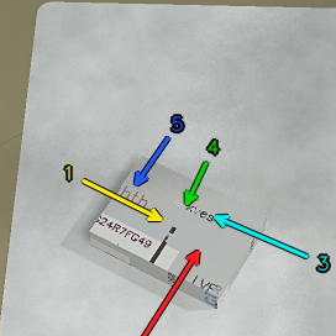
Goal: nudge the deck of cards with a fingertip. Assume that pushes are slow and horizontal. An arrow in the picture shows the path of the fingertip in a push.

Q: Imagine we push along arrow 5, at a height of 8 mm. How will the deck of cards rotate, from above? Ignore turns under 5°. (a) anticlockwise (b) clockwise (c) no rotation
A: a
